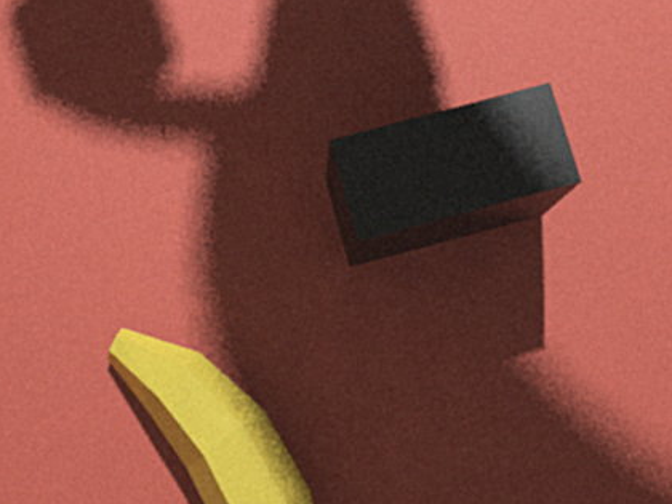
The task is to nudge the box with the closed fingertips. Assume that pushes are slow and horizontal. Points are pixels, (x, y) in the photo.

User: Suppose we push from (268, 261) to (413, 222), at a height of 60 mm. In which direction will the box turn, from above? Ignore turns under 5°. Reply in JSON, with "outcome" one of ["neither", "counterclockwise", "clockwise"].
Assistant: {"outcome": "counterclockwise"}
